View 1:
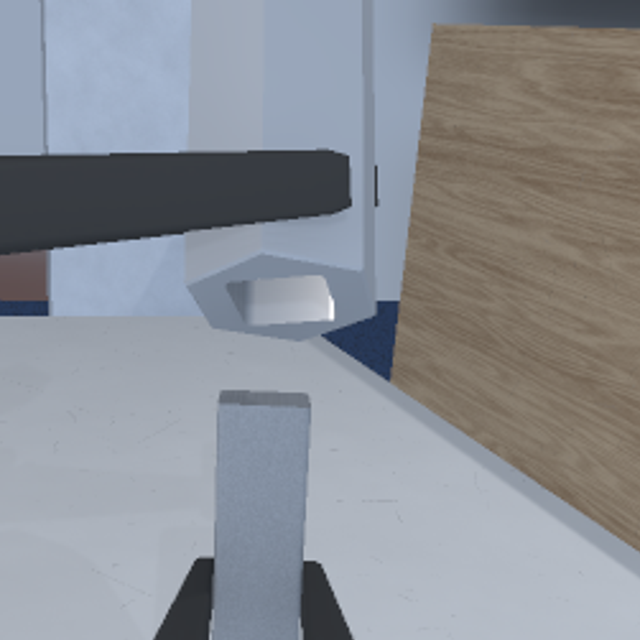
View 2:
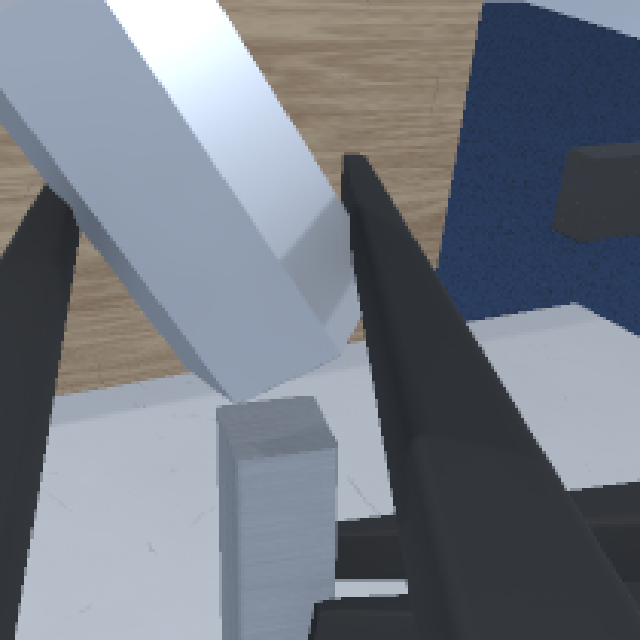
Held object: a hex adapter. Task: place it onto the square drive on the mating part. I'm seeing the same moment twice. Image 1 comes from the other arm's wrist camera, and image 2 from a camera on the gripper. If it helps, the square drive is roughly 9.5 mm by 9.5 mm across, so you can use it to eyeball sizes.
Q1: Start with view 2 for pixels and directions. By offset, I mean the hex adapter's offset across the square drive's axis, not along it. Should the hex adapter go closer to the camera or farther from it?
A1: Closer
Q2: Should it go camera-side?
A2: Yes.
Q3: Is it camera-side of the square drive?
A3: No.
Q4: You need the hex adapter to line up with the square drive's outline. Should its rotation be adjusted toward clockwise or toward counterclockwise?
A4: It should be adjusted toward counterclockwise.
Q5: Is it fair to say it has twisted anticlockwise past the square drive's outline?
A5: No
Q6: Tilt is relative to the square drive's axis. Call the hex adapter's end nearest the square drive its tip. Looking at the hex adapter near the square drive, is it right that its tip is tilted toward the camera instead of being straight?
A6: No
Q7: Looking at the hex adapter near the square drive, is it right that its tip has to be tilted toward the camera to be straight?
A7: Yes
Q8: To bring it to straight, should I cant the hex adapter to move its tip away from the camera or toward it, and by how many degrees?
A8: Tip toward the camera, 9°
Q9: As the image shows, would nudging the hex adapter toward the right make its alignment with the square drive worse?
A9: Yes
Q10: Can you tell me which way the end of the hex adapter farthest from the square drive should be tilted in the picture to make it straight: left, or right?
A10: Right
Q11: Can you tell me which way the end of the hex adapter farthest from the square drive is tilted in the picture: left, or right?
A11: Left
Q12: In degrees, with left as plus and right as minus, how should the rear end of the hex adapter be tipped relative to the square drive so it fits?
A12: -29°
